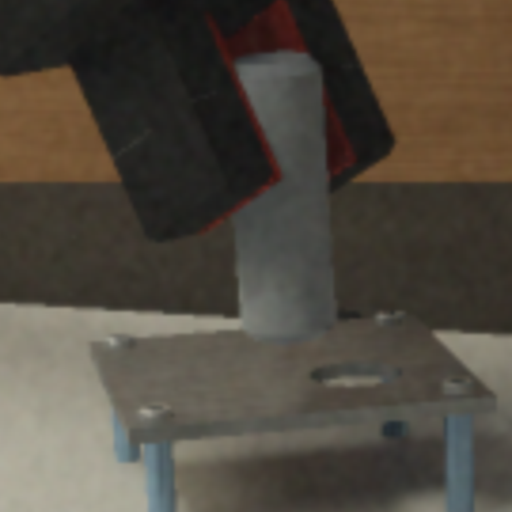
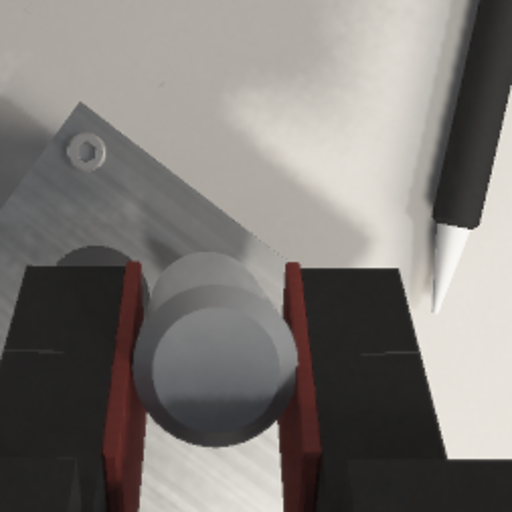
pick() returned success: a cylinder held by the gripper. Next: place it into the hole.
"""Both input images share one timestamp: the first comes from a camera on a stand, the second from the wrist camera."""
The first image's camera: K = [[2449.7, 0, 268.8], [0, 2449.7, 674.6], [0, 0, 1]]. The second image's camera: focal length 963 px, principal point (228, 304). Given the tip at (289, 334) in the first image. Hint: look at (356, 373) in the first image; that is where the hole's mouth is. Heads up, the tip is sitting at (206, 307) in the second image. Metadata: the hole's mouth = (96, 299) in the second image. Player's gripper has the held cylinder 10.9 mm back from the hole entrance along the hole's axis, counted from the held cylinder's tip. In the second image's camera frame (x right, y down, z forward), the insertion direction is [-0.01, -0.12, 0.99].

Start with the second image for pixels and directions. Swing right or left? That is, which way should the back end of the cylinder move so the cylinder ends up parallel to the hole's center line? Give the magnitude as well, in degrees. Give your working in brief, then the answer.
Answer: Tip at (206, 307)
30 mm back along its center line: (211, 341)
If it were straight, that would be at (203, 340)
The difference has a component of 8.0 px right
At about 8.67 px/mm, that's 8.0 / 8.67 = 0.9 mm
Its back end leans asin(0.9 / 30) = 2° that way, so its tip points left
Answer: Left, 2 degrees
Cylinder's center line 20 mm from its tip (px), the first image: (281, 221)
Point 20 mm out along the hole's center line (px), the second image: (78, 316)
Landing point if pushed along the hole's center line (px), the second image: (207, 298)
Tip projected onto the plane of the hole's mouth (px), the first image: (292, 395)
